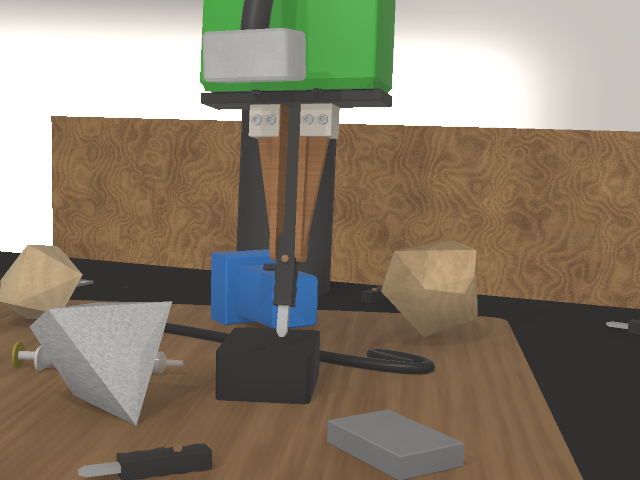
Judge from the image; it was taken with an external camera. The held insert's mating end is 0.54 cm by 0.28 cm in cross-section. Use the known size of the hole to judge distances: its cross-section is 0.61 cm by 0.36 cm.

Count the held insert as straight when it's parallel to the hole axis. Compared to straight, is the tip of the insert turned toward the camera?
Yes
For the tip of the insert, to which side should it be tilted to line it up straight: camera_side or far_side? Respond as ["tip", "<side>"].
["tip", "far_side"]
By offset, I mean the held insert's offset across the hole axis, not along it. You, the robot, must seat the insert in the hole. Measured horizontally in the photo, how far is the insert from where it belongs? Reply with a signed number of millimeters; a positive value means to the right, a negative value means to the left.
+10.8 mm
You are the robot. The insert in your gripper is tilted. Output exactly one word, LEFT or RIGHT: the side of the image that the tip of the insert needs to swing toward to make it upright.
RIGHT
